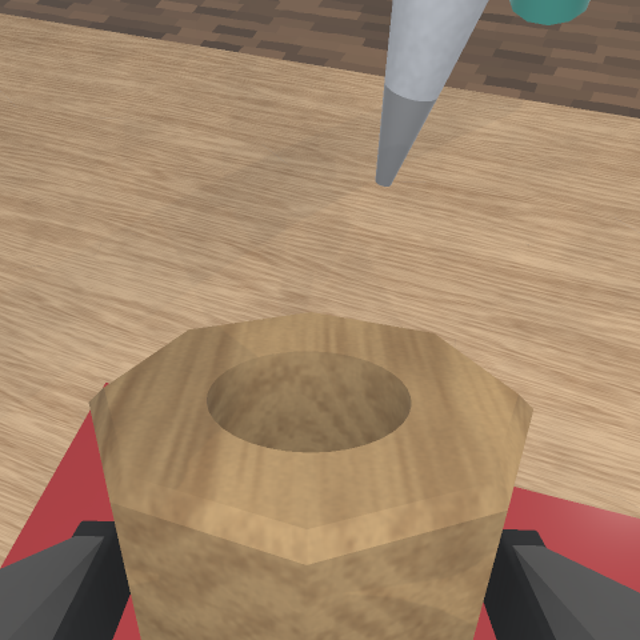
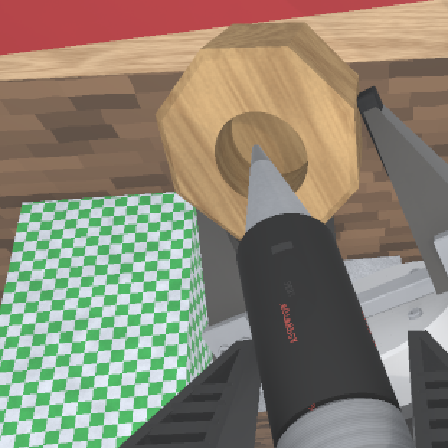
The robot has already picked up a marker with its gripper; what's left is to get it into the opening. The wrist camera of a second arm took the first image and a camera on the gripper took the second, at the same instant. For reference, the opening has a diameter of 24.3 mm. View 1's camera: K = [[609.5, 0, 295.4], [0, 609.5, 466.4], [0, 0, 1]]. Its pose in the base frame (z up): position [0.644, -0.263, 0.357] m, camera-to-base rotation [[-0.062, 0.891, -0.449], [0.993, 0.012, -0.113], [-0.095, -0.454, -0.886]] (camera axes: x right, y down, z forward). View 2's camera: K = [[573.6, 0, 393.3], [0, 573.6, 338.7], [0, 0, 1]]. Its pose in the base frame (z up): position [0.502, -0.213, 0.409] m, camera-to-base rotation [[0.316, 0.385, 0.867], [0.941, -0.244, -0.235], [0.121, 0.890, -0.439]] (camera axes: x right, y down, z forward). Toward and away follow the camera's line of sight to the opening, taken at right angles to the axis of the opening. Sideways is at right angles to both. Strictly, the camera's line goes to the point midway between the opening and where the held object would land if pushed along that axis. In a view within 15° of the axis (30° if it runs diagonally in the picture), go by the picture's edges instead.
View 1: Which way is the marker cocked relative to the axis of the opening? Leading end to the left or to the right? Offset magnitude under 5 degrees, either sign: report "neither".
Left
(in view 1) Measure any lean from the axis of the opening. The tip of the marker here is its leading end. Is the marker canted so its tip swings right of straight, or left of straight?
Left
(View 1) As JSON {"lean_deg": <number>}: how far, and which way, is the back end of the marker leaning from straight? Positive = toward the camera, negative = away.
{"lean_deg": 17}
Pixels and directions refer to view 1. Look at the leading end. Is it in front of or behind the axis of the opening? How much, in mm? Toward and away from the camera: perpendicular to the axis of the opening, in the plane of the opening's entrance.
8 mm behind
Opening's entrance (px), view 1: [308, 395]
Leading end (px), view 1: [383, 182]
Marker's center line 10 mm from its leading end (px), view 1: [413, 81]
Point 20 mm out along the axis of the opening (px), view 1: [311, 219]
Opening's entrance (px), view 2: [261, 159]
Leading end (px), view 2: [256, 148]
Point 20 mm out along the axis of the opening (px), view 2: [247, 188]
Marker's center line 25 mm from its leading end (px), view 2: [275, 213]
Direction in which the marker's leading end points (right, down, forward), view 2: [-0.30, -0.72, 0.63]
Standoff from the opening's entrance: 22 mm
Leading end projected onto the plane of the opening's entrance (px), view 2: [271, 119]
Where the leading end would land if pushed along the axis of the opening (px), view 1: [368, 366]
